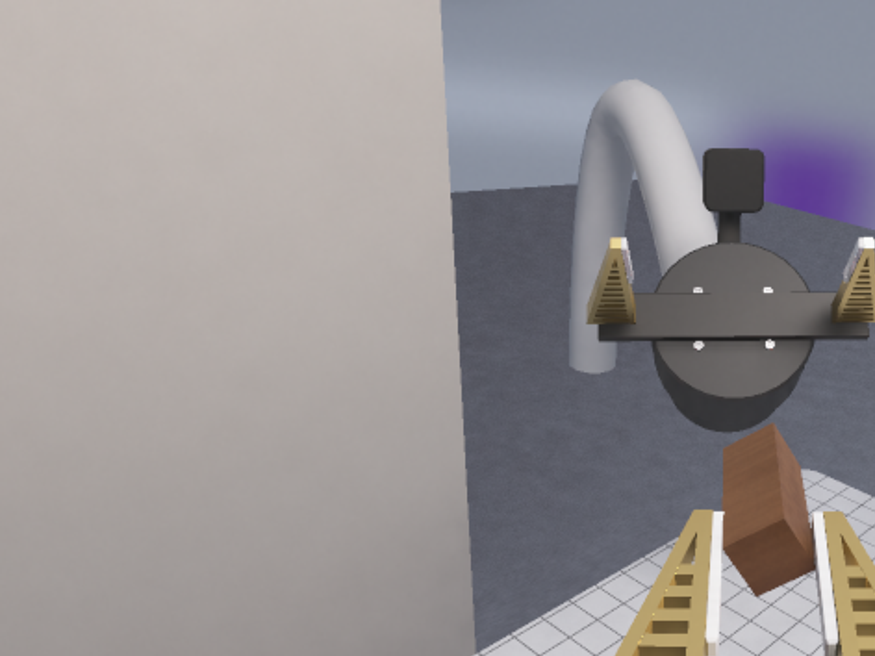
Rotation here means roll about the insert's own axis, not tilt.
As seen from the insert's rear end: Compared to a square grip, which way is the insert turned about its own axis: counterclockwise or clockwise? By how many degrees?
Counterclockwise, 30 deg
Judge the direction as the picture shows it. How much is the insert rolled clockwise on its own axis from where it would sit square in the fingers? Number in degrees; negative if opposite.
-30
